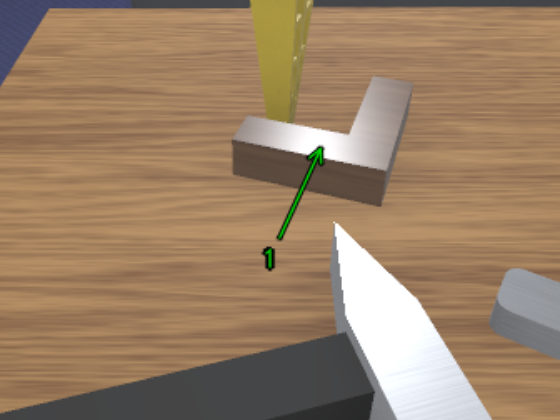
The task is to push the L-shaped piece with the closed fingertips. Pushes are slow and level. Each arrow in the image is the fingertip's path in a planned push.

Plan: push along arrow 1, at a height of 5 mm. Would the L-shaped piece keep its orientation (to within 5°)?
No
